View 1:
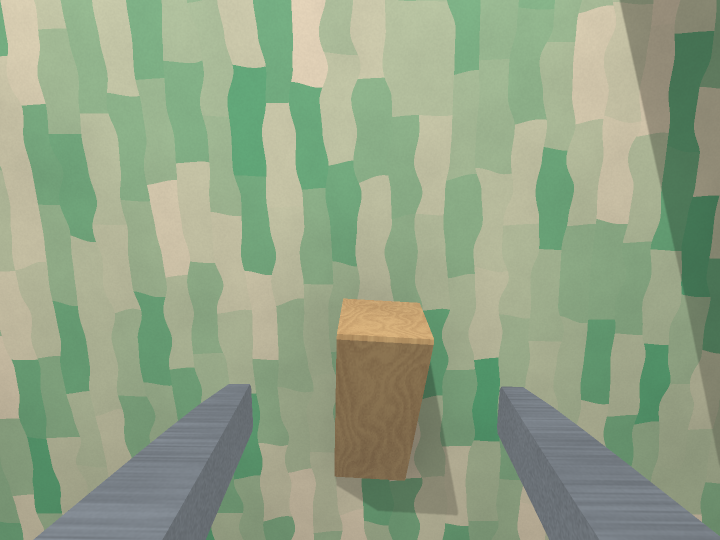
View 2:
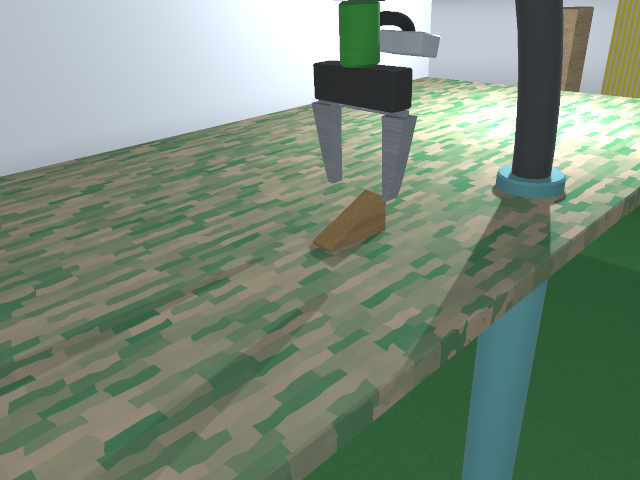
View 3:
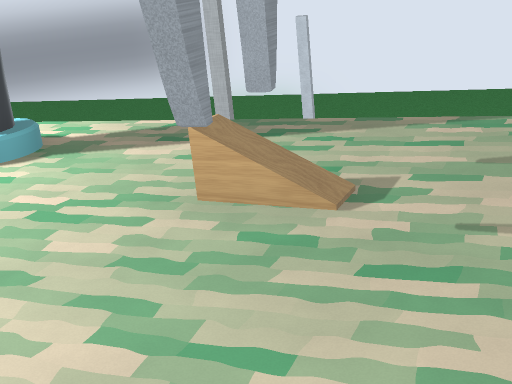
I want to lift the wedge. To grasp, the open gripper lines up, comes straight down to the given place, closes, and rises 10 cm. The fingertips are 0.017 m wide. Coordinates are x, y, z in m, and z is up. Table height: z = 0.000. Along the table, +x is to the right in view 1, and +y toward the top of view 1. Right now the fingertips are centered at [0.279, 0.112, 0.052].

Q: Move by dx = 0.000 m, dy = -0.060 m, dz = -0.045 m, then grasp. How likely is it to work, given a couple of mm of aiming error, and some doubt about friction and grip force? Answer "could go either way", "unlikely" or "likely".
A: could go either way
